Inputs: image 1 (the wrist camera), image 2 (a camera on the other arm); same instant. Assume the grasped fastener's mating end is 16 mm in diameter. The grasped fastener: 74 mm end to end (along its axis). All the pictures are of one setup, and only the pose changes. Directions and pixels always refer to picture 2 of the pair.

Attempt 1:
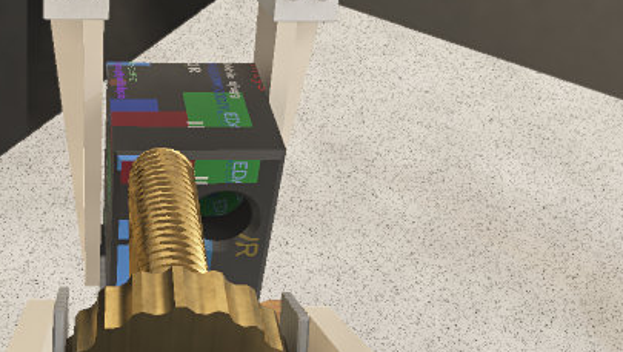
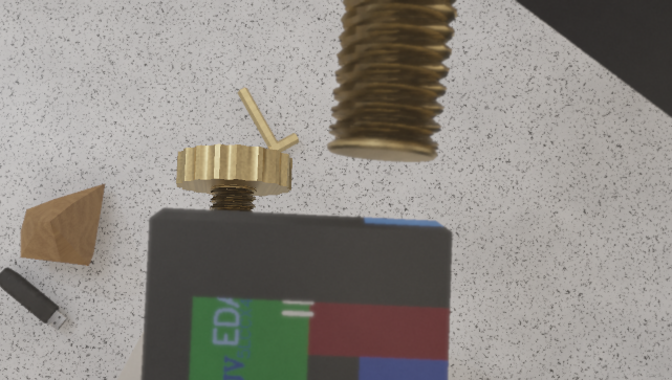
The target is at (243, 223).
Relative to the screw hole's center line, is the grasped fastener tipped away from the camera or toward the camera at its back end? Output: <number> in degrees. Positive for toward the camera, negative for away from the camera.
+6.2

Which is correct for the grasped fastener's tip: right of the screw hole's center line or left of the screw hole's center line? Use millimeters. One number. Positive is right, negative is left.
+21.2
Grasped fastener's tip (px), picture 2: (380, 155)
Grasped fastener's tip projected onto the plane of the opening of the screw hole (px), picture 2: (378, 216)

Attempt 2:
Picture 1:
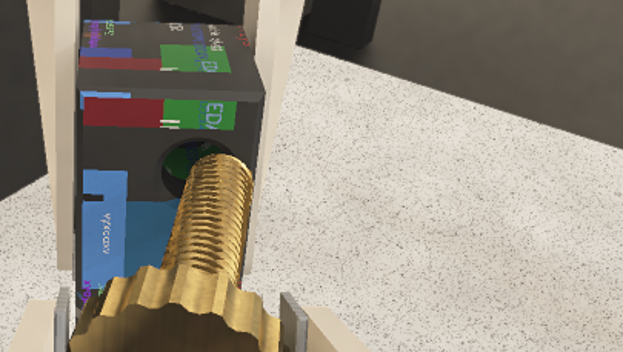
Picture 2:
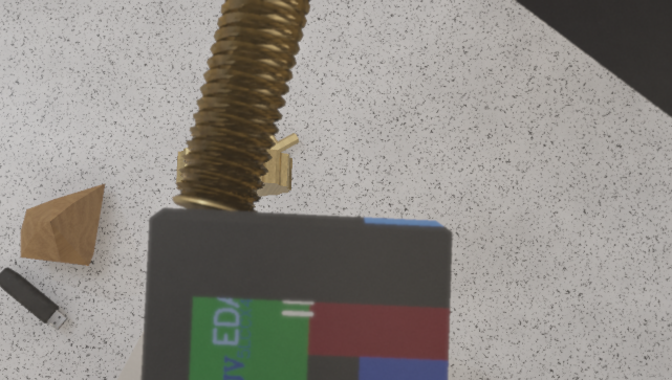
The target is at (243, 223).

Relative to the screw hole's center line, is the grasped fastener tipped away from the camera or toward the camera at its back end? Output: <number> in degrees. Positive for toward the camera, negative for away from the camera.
+0.3

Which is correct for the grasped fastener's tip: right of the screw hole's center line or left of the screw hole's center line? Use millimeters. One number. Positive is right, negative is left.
-5.6
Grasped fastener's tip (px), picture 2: (213, 213)
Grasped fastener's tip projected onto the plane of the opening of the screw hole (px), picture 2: (212, 221)
